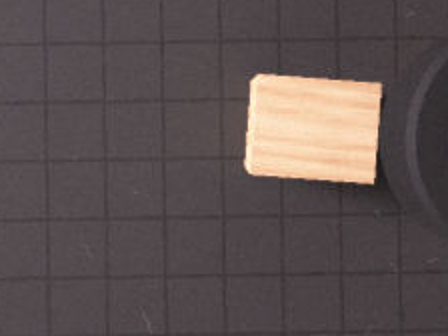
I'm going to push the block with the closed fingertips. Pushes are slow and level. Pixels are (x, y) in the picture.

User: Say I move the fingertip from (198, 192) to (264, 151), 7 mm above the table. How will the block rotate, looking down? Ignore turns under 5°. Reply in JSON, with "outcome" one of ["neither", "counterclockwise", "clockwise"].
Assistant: {"outcome": "neither"}
